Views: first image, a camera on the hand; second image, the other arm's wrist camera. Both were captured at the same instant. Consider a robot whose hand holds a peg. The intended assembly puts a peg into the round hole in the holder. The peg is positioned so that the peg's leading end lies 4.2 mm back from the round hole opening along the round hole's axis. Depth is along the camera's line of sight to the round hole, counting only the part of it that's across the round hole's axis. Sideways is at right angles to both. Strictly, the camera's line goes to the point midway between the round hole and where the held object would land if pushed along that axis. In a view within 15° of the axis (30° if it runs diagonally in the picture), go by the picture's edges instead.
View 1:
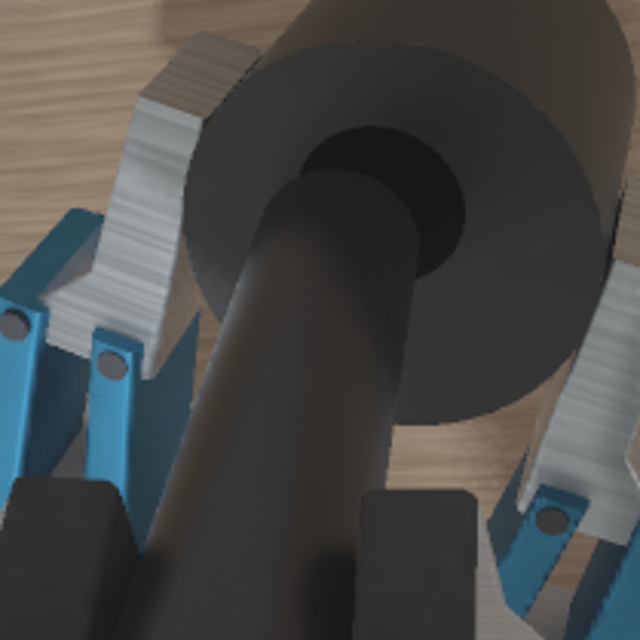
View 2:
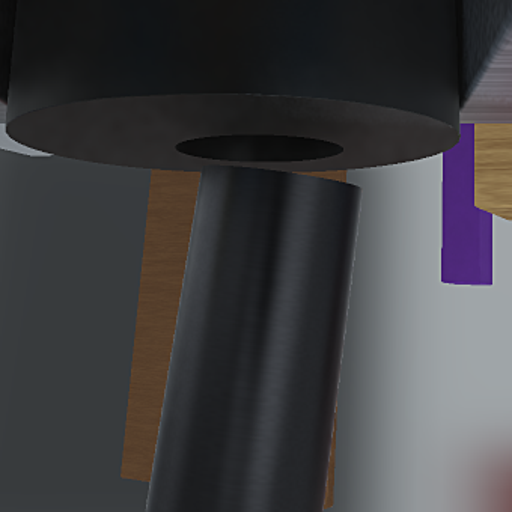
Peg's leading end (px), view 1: (338, 243)
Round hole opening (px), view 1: (379, 206)
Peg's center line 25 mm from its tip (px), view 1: (310, 352)
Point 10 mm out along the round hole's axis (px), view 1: (359, 244)
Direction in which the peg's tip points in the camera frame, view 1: [0.02, -0.35, 0.94]
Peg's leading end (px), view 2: (282, 178)
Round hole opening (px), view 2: (259, 149)
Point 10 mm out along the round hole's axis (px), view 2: (258, 231)
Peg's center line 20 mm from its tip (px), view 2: (257, 353)
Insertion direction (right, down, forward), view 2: [0.00, -0.97, 0.26]
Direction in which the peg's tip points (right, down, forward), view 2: [0.13, -0.97, 0.22]
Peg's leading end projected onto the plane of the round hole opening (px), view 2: (283, 143)
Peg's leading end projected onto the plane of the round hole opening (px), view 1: (346, 227)
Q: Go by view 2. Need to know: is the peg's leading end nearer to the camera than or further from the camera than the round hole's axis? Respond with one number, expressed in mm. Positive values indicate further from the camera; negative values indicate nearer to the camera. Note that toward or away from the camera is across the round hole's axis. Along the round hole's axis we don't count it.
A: -4.4
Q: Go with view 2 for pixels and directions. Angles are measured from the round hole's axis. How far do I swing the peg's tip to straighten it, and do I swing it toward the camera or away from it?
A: 3°, away from the camera
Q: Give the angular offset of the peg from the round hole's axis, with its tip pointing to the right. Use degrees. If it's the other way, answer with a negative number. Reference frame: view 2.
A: +7
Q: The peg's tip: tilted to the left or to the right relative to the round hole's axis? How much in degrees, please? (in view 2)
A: 7 degrees right
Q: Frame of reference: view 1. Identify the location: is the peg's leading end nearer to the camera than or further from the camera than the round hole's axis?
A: Further
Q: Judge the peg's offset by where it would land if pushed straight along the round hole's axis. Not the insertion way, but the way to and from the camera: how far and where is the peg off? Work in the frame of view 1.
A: 4.7 mm too far from the camera
